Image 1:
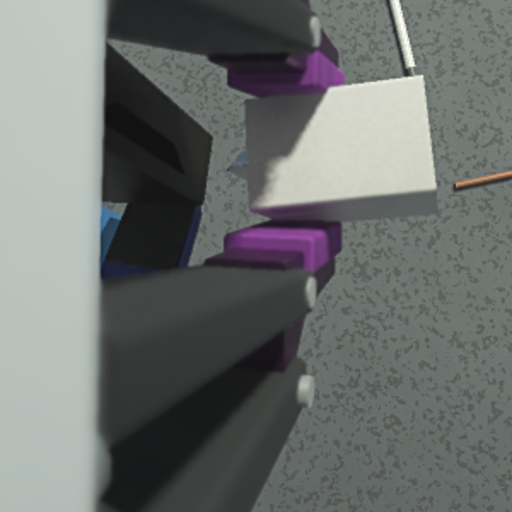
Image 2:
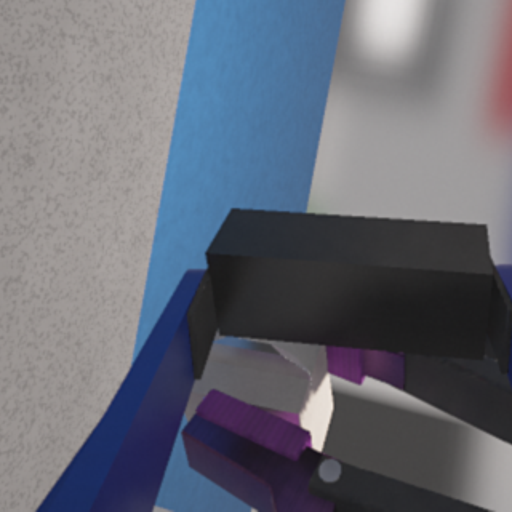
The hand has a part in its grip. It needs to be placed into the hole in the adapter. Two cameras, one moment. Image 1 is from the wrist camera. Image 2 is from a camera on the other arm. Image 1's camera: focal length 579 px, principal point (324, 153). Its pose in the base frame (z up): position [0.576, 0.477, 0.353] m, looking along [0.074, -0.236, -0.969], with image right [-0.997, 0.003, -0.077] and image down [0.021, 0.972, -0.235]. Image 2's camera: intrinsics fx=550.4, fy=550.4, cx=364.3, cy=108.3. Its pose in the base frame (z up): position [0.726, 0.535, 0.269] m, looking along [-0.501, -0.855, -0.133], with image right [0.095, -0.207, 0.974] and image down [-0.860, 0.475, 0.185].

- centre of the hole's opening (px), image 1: (146, 136)
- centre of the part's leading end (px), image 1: (242, 173)
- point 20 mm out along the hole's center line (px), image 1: (253, 137)
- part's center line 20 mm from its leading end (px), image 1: (333, 162)
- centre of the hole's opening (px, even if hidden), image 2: (345, 328)
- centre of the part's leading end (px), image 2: (247, 344)
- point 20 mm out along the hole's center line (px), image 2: (348, 387)
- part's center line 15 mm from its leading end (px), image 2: (256, 379)
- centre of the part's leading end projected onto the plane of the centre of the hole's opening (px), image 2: (243, 317)
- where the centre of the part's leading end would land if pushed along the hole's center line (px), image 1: (202, 172)
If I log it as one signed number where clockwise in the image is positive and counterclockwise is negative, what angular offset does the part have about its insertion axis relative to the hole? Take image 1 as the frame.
-5.4°
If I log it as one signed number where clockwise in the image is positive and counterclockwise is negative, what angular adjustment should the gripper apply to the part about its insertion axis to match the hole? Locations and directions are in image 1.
5.4°
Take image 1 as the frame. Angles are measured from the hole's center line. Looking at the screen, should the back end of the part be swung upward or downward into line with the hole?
downward
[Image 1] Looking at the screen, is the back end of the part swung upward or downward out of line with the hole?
upward
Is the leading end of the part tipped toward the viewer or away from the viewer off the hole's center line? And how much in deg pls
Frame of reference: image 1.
1.8° toward
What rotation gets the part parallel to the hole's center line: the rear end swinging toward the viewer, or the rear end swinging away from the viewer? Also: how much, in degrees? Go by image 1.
1.8° toward
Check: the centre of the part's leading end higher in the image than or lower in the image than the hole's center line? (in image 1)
lower
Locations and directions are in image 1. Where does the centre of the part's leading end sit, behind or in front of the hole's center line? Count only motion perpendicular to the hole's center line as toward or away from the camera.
behind
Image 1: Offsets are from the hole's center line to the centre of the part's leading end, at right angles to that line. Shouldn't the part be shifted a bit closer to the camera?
Yes
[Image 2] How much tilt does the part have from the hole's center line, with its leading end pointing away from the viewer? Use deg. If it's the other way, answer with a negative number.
-7.0
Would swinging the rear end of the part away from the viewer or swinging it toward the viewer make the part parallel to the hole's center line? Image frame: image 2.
toward
